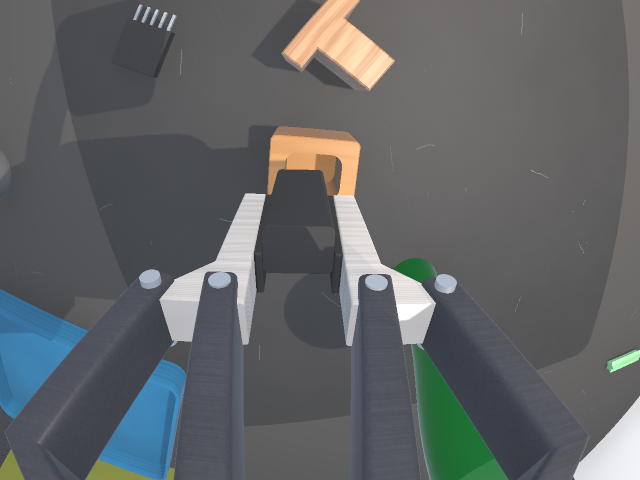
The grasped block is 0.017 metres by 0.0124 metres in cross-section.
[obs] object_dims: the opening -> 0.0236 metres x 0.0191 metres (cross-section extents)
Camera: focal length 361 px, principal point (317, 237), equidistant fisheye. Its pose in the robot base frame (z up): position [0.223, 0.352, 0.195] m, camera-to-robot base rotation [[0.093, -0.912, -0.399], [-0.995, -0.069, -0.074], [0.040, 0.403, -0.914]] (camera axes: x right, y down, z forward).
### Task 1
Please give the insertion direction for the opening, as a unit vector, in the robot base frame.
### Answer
[0.00, 0.00, -1.00]

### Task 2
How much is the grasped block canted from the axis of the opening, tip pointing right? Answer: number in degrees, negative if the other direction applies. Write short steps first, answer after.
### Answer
Tip at (300, 185)
50 mm back along its center line: (298, 243)
If it were straight, that would be at (298, 240)
The difference has a component of 0.6 px left
At about 4.1 px/mm, that's 0.6 / 4.1 = 0.1 mm
Its tail end leans asin(0.1 / 50) = 0° that way
Answer: 0

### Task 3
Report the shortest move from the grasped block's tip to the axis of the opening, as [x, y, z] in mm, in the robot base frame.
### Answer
[0.1, -5.2, 0.0]

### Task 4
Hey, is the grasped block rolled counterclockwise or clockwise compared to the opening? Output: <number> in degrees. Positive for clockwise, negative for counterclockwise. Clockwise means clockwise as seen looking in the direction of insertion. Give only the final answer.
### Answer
-3

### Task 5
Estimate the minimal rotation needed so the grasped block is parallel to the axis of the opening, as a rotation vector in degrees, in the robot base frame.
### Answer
[0, 1, 0]

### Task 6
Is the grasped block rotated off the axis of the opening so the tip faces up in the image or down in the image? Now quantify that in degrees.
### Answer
Up, 1°

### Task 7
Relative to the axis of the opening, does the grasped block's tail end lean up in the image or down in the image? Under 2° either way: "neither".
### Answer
neither
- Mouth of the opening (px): (312, 176)
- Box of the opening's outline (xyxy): [282, 151, 343, 200]
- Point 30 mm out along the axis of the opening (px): (315, 197)
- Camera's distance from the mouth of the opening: 15.0 cm

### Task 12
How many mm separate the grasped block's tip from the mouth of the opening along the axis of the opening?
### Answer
Hard to tell from nearly end-on: probably 13 to 29 mm. A side view would help.
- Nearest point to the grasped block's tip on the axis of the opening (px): (313, 186)
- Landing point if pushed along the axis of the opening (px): (300, 175)
